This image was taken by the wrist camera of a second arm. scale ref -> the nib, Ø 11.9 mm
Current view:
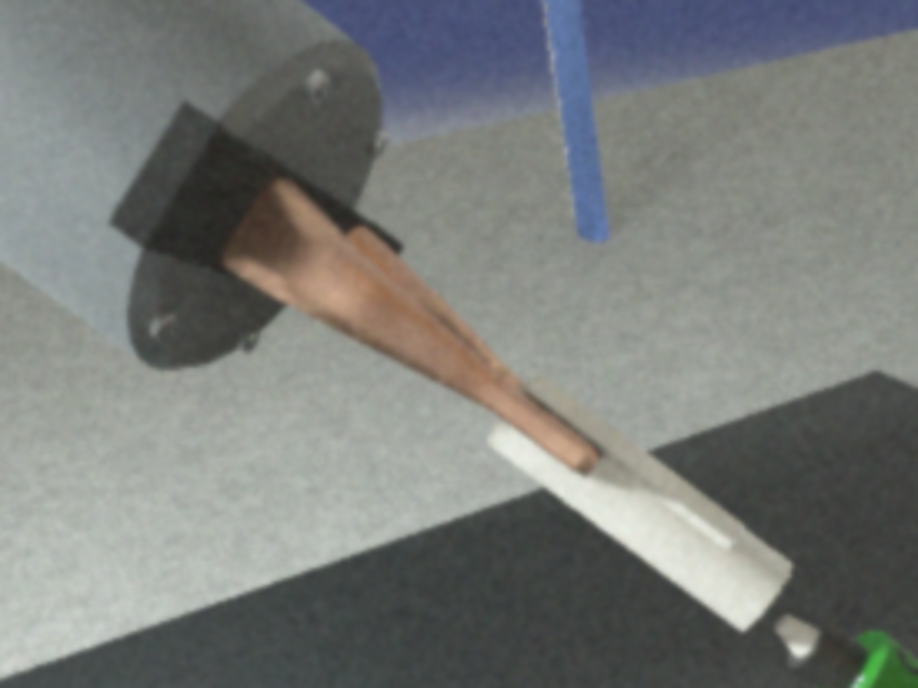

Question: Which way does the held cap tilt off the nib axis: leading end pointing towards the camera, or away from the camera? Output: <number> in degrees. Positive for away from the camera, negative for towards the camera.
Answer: -9.5
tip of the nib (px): (780, 622)
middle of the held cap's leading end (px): (767, 598)
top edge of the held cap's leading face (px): (792, 564)
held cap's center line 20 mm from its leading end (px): (675, 530)
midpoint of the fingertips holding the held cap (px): (598, 464)
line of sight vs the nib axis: 71.2 degrees
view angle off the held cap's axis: 82.0 degrees
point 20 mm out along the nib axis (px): (693, 555)
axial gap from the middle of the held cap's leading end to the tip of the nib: 5 mm
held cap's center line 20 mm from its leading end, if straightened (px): (679, 529)
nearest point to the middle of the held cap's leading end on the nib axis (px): (759, 606)
